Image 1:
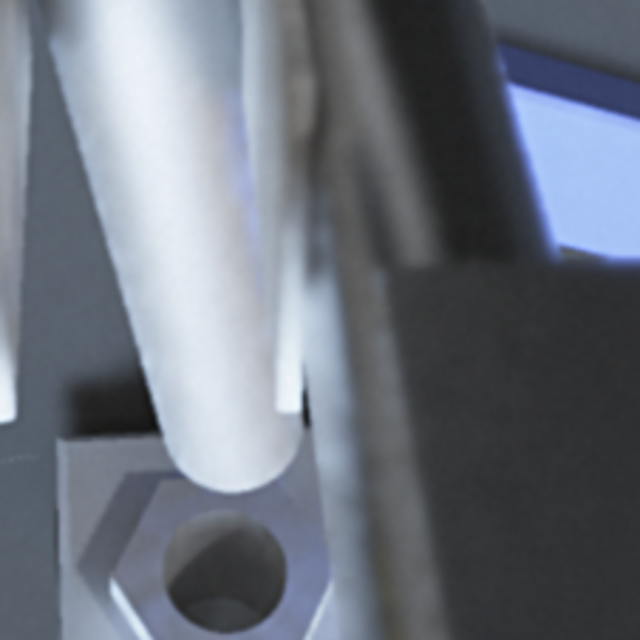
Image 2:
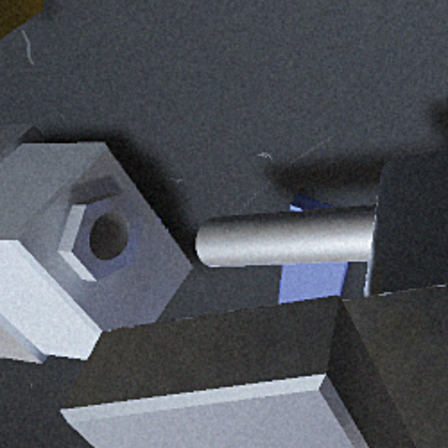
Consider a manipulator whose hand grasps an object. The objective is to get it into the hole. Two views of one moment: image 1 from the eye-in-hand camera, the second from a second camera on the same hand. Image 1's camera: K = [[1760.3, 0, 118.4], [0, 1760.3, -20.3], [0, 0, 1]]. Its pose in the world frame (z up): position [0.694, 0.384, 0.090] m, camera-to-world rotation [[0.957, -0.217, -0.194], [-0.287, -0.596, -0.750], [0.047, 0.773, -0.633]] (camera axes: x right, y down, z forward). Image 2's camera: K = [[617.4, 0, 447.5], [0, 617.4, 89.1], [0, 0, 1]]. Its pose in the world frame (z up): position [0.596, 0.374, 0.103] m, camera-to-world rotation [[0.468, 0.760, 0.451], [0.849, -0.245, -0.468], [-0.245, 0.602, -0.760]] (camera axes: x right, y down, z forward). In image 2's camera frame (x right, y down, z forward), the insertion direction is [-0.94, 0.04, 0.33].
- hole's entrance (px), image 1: (224, 570)
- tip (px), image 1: (233, 424)
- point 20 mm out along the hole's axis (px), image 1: (229, 490)
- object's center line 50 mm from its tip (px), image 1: (158, 85)
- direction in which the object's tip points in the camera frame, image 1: [0.15, 0.63, 0.76]
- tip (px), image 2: (214, 241)
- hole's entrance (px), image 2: (110, 235)
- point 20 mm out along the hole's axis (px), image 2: (170, 238)
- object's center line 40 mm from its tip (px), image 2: (353, 233)
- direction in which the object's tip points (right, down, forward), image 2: [-0.91, 0.14, 0.39]
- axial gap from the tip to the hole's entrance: 33.7 mm
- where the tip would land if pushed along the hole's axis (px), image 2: (110, 235)
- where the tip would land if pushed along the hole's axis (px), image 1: (225, 570)
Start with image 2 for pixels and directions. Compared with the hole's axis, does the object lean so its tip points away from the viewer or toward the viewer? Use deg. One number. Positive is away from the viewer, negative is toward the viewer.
5
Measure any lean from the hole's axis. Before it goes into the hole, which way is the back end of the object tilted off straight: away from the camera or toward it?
The back end is tilted 5° toward the camera.
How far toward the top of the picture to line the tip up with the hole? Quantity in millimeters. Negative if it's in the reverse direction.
0.0
